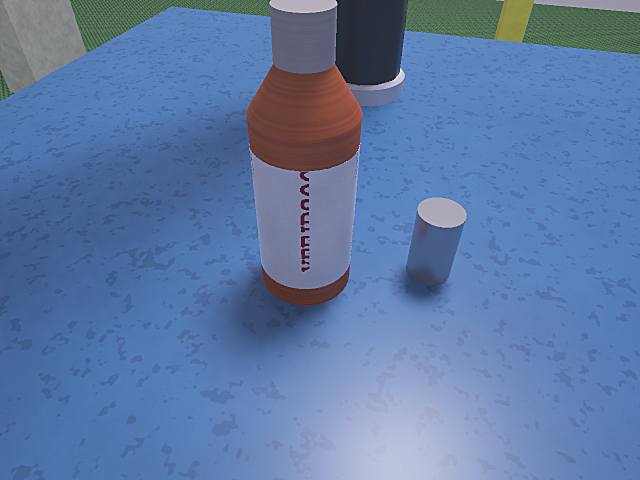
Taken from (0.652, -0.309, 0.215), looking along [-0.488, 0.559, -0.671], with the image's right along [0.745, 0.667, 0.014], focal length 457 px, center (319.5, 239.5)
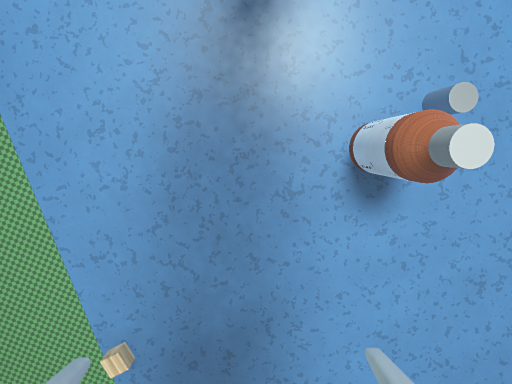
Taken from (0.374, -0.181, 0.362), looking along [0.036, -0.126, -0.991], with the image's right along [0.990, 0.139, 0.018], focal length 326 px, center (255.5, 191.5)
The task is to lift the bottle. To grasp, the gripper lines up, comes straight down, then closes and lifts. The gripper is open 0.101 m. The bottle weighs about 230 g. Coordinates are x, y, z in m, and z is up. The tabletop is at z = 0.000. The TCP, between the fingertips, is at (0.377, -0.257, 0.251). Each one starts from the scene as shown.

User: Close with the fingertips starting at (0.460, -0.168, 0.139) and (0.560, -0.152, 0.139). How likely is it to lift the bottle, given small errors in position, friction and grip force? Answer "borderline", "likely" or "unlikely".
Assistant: likely

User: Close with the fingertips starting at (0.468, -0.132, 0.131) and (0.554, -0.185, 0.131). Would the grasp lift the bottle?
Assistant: Yes.

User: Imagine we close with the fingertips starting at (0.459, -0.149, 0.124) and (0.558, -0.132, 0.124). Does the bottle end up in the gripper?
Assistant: No.

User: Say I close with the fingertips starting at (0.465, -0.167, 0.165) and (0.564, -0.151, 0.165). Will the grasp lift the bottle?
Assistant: No.

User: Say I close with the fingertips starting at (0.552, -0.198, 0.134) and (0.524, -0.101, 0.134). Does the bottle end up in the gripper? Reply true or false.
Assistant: false

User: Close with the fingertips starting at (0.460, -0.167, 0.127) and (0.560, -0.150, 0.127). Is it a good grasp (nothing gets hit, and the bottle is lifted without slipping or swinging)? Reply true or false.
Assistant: true

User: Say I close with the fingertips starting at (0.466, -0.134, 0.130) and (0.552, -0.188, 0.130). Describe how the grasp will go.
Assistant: It's held firmly, and lifts cleanly.

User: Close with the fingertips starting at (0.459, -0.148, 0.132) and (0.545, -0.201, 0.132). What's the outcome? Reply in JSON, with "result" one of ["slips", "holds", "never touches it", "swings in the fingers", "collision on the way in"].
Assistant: {"result": "slips"}

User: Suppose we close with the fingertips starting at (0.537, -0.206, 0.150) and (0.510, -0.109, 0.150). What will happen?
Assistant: A finger catches its edge, and pushes it aside.

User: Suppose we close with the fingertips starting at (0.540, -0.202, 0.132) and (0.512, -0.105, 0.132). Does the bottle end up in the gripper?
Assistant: No.

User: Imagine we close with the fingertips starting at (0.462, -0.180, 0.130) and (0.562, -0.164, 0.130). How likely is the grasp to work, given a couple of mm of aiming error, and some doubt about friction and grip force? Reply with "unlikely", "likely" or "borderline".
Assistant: borderline
